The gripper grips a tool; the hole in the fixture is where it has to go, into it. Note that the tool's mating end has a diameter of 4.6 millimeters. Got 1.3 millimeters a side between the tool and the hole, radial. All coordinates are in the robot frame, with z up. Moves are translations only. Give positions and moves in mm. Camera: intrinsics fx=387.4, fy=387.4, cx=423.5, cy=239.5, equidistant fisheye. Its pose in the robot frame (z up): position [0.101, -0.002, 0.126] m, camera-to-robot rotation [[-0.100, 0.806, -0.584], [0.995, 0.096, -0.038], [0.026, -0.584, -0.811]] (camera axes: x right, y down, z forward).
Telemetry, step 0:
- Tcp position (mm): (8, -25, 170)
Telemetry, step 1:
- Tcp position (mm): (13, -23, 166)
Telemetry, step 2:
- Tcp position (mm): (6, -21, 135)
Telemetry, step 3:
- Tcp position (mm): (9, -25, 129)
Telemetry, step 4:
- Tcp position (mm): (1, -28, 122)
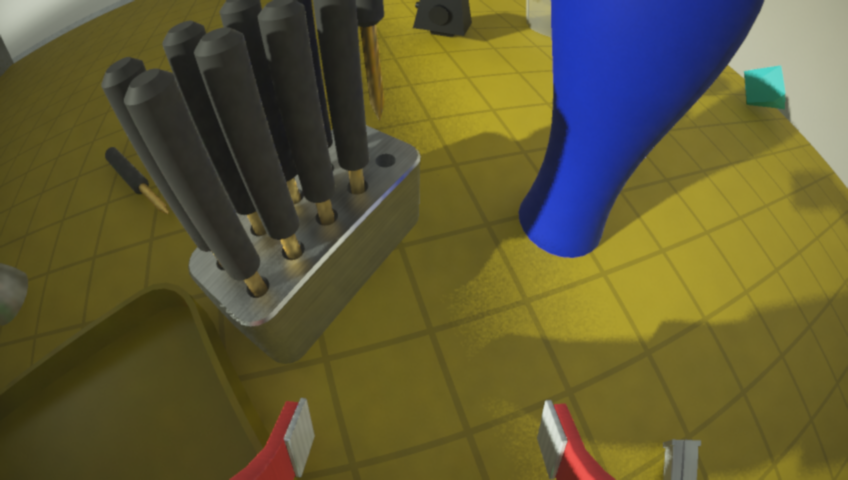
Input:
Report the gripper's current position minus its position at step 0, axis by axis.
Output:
(-7, -3, -48)
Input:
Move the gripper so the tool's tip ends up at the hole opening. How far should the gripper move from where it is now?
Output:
(1, 1, -17)
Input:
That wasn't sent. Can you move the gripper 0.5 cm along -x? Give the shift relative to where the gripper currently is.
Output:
(-5, 0, 0)
